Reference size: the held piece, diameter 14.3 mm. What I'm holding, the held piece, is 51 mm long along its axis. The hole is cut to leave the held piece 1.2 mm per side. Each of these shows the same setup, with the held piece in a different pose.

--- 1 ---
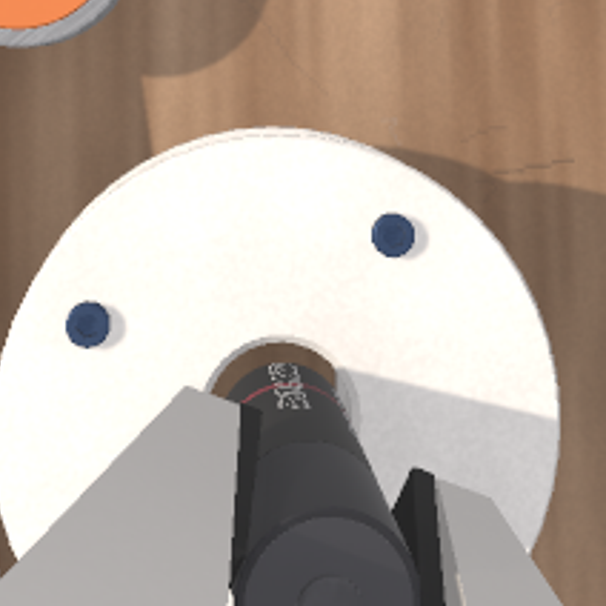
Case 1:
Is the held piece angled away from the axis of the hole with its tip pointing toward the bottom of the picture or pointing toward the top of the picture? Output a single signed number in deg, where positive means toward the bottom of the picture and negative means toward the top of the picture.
0
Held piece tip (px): (281, 428)

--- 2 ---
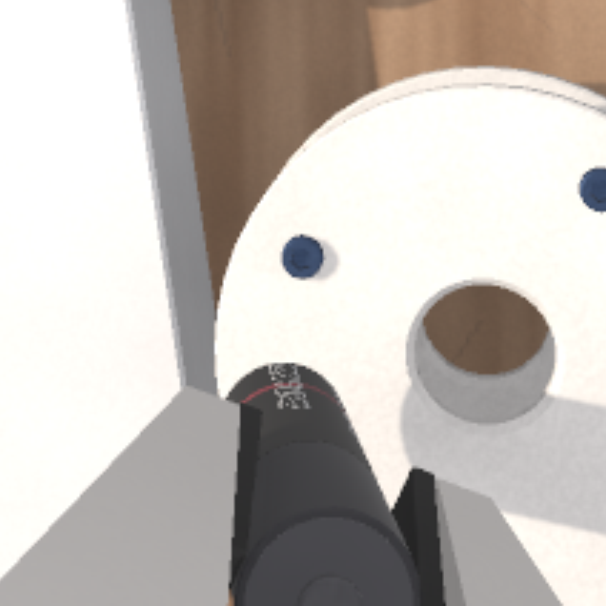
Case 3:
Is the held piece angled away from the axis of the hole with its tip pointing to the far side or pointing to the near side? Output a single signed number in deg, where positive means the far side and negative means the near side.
9
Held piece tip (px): (281, 428)
